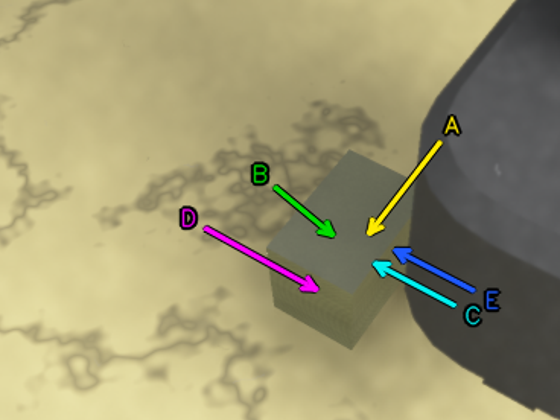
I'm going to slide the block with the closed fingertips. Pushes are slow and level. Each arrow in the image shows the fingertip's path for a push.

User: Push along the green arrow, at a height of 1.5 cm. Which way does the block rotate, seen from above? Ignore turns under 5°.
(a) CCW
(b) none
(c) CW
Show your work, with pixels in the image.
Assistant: The push goes from (275, 187) to (332, 234).
In the image, it goes mostly right.
The center of mass is at (350, 249).
The push's line passes through the center of mass.
Pushing right, through the center of mass, slides it with almost no turn.
Answer: b
